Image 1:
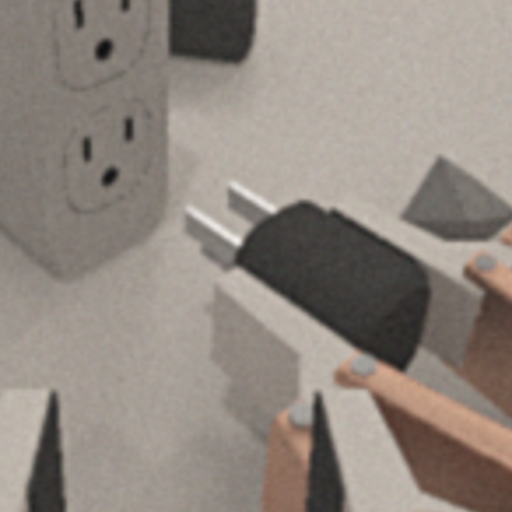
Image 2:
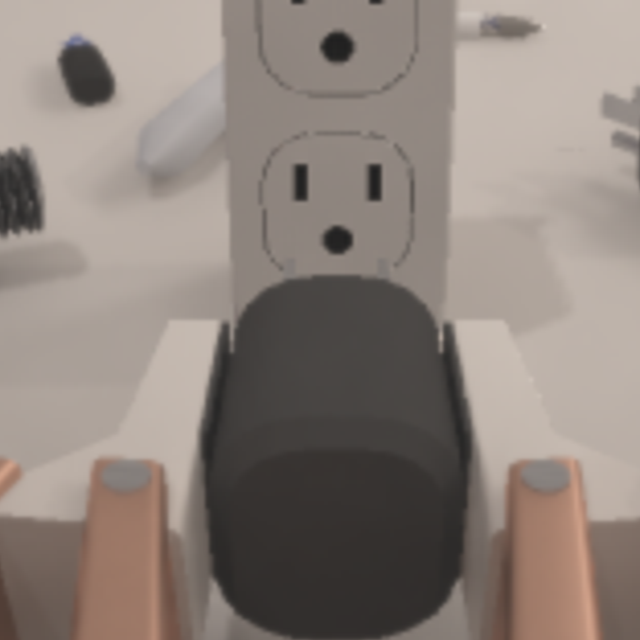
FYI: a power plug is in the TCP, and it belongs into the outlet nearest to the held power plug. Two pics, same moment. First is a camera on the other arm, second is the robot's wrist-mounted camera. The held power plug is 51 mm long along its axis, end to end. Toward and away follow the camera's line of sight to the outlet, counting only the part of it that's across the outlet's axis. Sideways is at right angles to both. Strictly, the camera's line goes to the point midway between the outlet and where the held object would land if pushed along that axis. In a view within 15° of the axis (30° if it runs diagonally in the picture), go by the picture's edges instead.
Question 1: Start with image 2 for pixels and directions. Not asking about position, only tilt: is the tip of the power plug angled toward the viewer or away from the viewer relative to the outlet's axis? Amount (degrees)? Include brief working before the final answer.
Tip at (336, 307)
50 mm back along its center line: (336, 546)
If it were straight, that would be at (336, 546)
The difference has a component of 0.0 px away from the viewer
At about 7.0 px/mm, that's 0.0 / 7.0 = 0.0 mm
Its back end leans asin(0.0 / 50) = 0° that way
So: 0°

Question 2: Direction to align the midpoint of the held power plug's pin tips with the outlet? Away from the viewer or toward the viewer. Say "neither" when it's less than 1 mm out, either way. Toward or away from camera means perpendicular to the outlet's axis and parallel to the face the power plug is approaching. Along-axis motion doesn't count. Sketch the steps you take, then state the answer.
Image 2: tip at (336, 307), outlet at (337, 209)
Image 1: tip at (207, 224), outlet at (108, 157)
Let g be the gap along the axis, d the offset away from image 2's camera, and s the offset to the right in image 2
s ≈ -0.2 mm
In image 2 it looks 14.1 mm out along the axis: 0.41 g + 0.91 d = 14.1
In image 1 it looks 26.0 mm out along the axis: 0.75 g + 0.5 d + 0.43 s = 26.0
Solving: g = 34.9 mm, d = -0.3 mm
So: neither
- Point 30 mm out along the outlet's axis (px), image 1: (194, 215)
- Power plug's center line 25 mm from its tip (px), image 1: (292, 282)
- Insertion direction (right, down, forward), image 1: [-0.67, -0.41, 0.61]
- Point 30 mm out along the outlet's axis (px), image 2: (337, 293)
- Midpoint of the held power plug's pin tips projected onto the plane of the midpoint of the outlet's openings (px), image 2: (336, 209)
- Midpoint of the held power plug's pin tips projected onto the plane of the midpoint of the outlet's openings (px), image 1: (108, 157)

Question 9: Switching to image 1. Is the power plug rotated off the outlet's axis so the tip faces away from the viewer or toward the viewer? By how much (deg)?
0°
